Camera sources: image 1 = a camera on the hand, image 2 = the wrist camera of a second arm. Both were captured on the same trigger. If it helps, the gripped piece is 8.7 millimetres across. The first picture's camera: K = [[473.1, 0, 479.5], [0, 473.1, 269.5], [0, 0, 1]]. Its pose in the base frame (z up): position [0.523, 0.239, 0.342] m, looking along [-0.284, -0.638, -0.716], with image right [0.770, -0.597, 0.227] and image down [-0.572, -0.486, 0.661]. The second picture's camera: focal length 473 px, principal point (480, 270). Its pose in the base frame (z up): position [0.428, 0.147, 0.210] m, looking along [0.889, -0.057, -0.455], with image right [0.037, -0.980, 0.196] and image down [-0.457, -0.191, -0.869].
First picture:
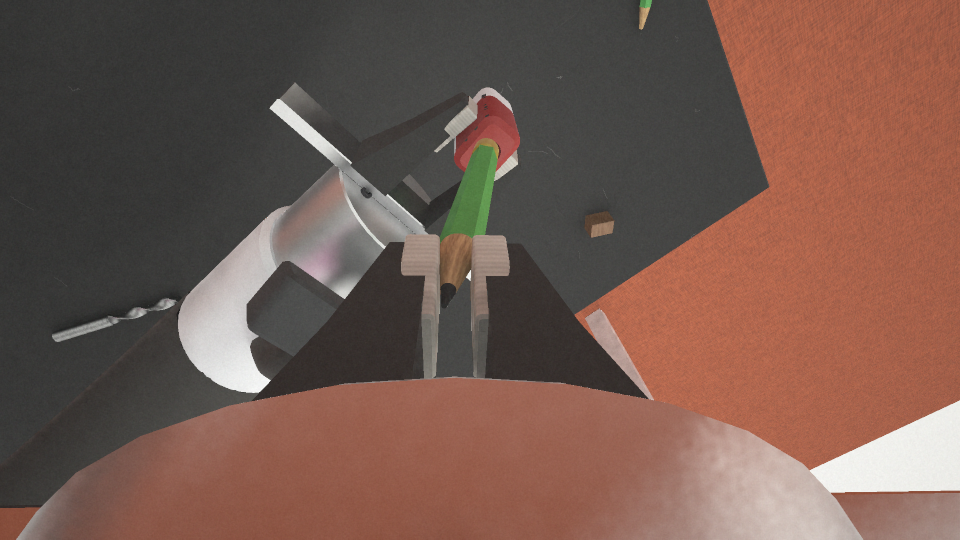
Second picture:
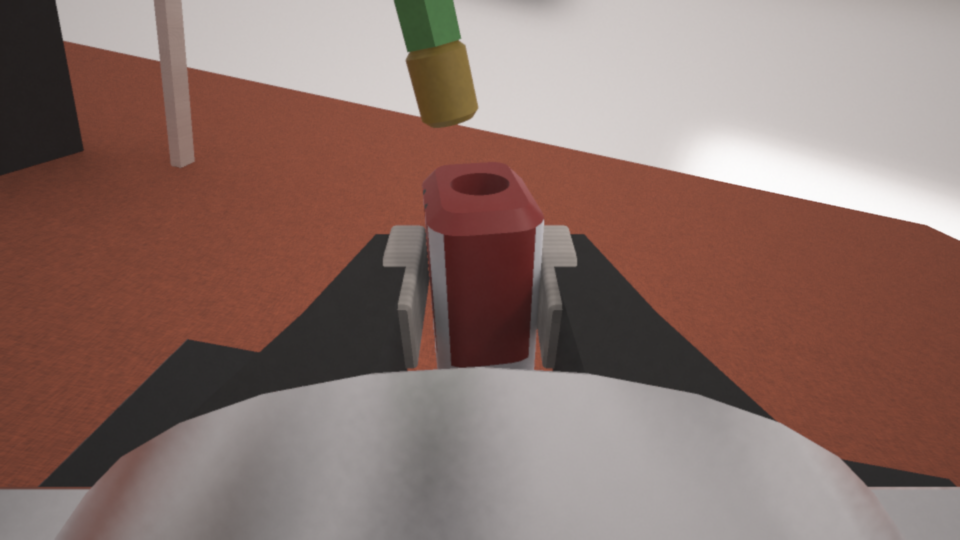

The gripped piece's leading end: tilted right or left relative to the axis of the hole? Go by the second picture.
Right

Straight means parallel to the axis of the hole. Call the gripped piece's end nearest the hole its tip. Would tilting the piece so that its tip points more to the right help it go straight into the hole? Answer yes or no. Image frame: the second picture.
no

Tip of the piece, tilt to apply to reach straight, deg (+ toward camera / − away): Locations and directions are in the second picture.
-2°

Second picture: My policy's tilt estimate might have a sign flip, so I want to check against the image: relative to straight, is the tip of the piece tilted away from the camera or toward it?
The tip is tilted toward the camera.

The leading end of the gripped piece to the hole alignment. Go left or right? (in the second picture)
Right

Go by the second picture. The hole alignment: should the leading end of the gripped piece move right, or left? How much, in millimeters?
4 mm right

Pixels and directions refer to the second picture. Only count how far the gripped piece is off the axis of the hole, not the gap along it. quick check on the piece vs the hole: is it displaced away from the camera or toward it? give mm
away from the camera, 2 mm

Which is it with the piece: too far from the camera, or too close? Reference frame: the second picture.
Too far from the camera, 2 mm.
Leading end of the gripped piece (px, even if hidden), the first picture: (486, 150)
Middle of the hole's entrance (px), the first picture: (488, 152)
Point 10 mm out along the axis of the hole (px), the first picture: (489, 163)
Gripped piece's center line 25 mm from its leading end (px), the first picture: (481, 168)
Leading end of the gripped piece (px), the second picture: (451, 120)
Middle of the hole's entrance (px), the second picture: (479, 183)
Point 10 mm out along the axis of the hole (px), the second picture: (479, 118)
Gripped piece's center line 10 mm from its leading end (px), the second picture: (434, 49)
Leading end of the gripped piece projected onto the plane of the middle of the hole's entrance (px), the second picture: (454, 178)
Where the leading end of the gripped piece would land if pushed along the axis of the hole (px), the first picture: (485, 140)

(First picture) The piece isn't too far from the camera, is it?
No, it isn't.
